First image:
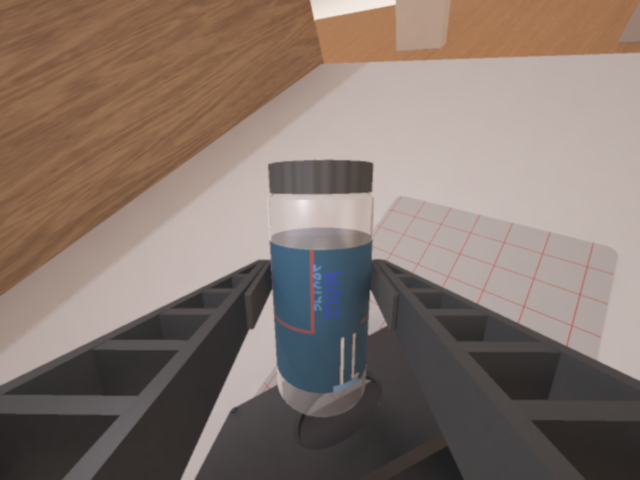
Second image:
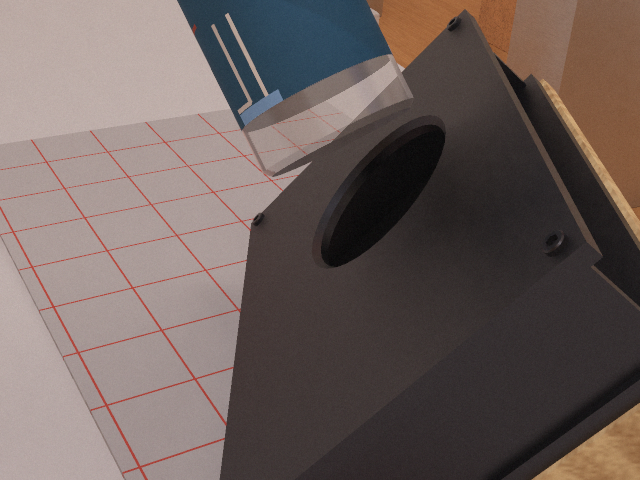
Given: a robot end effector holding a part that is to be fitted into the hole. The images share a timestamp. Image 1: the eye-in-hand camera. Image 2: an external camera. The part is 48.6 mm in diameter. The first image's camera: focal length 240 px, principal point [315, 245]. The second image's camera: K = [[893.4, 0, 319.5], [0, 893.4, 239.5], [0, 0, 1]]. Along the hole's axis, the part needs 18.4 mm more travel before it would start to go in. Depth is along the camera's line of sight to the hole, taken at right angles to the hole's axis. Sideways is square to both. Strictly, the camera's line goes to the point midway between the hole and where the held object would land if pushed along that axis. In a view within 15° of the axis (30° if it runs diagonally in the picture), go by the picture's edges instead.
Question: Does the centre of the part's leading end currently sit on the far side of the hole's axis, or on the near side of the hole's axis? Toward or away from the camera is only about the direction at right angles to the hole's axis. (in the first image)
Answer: near side
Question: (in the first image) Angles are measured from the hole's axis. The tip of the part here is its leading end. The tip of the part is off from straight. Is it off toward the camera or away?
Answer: away
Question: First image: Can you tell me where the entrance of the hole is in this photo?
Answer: [336, 403]
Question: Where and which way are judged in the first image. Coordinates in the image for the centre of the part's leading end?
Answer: [321, 379]
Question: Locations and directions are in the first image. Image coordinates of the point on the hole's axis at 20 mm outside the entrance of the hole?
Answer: [320, 372]
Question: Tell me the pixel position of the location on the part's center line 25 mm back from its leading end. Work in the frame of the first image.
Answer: [321, 340]
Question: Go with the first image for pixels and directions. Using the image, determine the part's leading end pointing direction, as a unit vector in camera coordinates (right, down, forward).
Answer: [0.01, 0.97, 0.25]
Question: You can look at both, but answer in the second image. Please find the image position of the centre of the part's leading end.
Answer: [341, 142]
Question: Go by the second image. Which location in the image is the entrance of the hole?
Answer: [375, 190]
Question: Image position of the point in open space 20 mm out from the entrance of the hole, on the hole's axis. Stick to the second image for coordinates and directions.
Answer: [326, 149]
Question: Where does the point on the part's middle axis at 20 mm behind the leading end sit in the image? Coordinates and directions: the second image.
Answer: [310, 80]
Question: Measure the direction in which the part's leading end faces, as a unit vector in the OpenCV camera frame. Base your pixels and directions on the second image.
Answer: [0.44, 0.90, 0.03]
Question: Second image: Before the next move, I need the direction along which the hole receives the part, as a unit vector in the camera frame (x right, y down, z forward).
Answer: [0.74, 0.58, 0.34]
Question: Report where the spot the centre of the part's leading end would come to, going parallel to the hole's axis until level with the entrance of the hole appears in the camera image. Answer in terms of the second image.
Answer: [386, 181]
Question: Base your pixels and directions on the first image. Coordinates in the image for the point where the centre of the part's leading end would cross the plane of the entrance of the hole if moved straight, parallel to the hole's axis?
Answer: [336, 408]
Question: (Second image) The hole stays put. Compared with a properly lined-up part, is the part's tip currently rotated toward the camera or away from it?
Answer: The tip is rotated 21° toward the camera.
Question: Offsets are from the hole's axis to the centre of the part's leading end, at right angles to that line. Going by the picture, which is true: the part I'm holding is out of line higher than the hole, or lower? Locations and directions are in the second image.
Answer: higher
